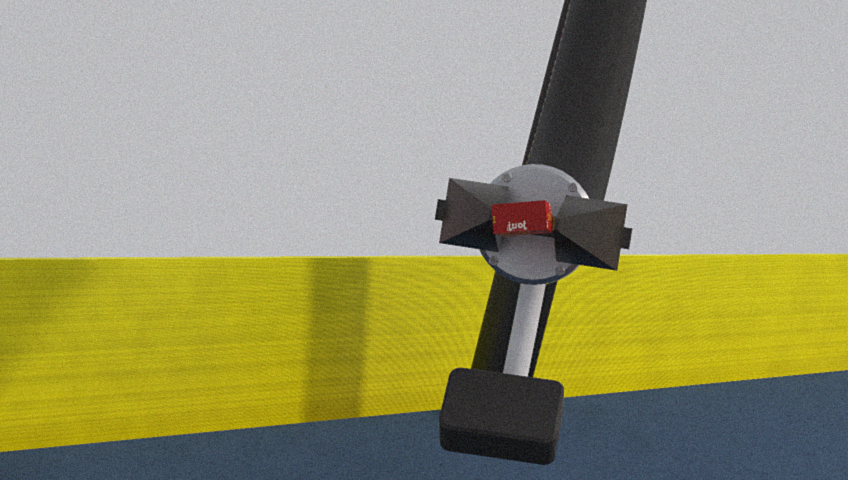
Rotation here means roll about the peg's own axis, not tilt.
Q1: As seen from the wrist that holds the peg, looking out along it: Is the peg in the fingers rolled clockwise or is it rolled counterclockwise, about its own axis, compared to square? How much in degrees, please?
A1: clockwise, 13.3°
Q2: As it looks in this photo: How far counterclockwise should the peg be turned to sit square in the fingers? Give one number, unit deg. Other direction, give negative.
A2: -13.3
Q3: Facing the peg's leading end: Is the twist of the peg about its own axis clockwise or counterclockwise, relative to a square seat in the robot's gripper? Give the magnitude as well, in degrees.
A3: counterclockwise, 13.3°
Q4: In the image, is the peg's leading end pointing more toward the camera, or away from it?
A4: toward
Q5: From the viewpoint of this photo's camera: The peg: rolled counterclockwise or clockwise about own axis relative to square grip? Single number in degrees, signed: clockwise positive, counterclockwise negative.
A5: -13.3
